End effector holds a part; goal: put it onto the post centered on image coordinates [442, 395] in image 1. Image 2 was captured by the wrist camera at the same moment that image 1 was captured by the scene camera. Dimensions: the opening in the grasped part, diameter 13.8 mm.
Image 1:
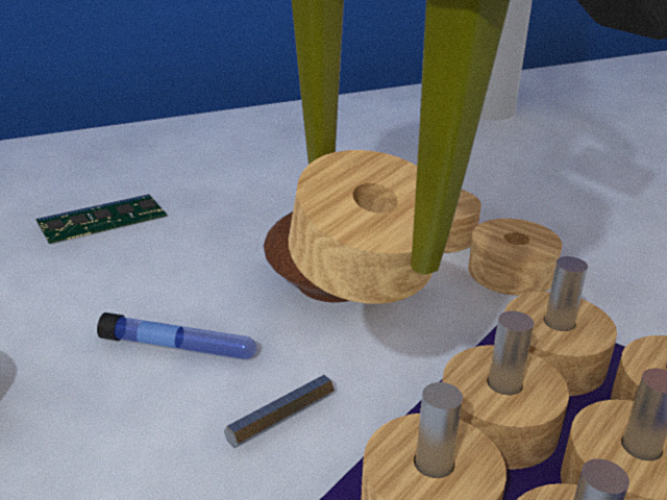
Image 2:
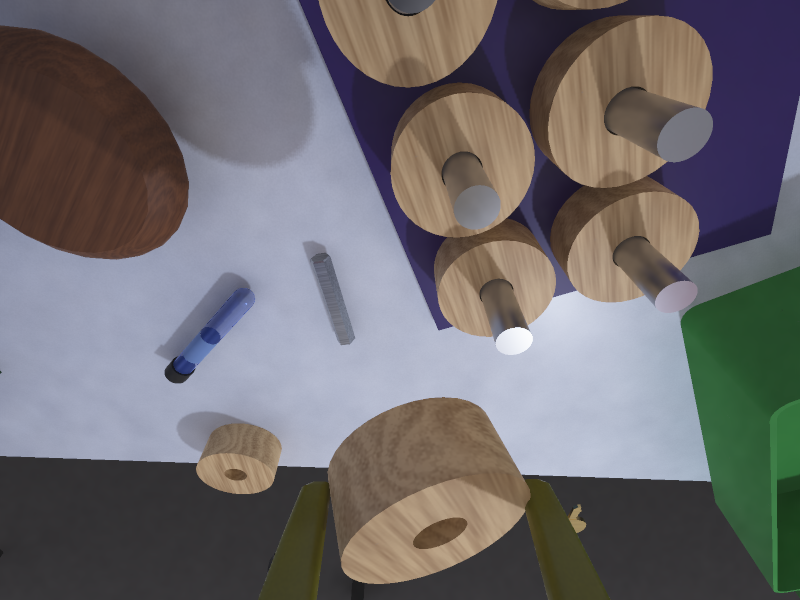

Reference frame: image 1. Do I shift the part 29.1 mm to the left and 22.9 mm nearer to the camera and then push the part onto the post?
Not yet. That move goes the wrong way. Swing the part's tail end 10° to the left and 13° further from the camera, pivoting on its leading end. Shift the part 29.1 mm to the right and 22.9 mm nearer to the camera. Then guide it straight on.
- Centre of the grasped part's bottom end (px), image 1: (362, 248)
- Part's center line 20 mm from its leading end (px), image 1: (374, 201)
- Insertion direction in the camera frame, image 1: [-0.02, 0.87, 0.50]
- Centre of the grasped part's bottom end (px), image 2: (412, 455)
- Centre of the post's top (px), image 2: (514, 341)
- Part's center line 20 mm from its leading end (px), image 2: (438, 528)
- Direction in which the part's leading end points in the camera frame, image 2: [-0.29, -0.57, 0.77]
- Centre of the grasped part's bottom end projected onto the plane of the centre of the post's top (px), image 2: (409, 360)
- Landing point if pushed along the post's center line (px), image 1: (357, 342)
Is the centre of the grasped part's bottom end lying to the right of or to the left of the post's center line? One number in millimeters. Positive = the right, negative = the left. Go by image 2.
-37.0
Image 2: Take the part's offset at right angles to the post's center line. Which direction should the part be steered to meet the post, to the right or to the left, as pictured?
It should be steered to the right.
